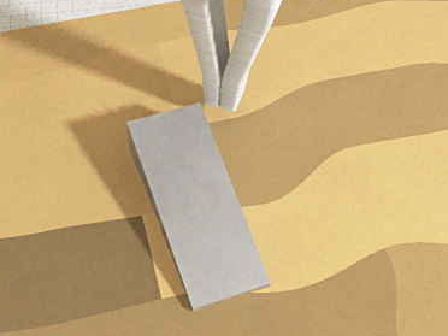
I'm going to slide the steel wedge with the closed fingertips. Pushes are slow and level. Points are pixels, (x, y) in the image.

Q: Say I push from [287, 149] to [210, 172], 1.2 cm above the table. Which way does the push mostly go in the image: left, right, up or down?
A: left

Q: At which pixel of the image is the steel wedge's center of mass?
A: [187, 185]

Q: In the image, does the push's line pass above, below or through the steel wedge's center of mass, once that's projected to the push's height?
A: Through it

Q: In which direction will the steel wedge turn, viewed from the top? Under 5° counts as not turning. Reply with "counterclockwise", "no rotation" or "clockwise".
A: no rotation
